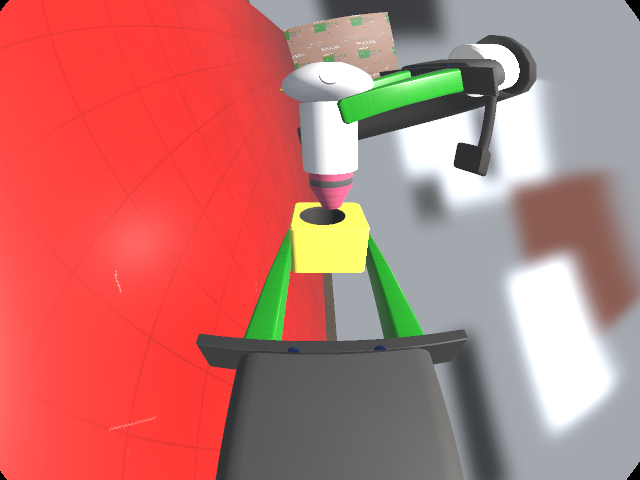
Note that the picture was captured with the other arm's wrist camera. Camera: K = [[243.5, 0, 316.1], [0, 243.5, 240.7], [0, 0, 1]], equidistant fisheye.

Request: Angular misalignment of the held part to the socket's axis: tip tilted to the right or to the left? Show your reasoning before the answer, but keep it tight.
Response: Tip at (331, 205)
50 mm back along its center line: (329, 130)
If it were straight, that would be at (333, 130)
The difference has a component of 3.8 px to the left
At about 1.64 px/mm, that's 3.8 / 1.64 = 2.3 mm
Its tail end leans asin(2.3 / 50) = 3° that way, so its tip points to the right
So: right
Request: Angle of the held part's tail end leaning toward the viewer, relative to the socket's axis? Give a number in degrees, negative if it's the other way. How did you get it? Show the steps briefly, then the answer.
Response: If it were straight, the held part would be seen about 68° from end-on
It's seen about 68° from end-on
Its tail end leans 68 - 68 = 0°
So: 0
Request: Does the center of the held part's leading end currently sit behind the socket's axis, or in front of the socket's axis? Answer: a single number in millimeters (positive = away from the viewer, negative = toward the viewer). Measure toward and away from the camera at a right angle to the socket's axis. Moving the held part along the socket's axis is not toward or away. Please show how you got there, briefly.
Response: Tip at (331, 205), socket at (322, 214)
Gap along the axis ≈ 5.7 mm
Pushed straight in, it lands at (331, 213)
Its miss has a component of 1.9 px away from the viewer
Scale that way ≈ 0.59 px/mm
Offset = 1.9 / 0.59 = 3.2 mm
So: +3.2
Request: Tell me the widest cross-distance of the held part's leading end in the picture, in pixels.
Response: 19 px
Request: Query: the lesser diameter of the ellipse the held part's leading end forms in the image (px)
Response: 7 px
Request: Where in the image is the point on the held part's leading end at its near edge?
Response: (331, 209)
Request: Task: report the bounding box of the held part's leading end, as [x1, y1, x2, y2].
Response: [321, 202, 341, 209]
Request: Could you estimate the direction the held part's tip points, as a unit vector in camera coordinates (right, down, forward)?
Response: [0.05, 0.86, 0.51]
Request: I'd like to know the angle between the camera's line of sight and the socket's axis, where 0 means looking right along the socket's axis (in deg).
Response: 66°
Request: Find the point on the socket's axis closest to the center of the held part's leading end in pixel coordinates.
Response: (322, 207)
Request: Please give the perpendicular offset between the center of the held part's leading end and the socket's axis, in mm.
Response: 6.7 mm
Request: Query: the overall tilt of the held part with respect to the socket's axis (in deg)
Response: 3°
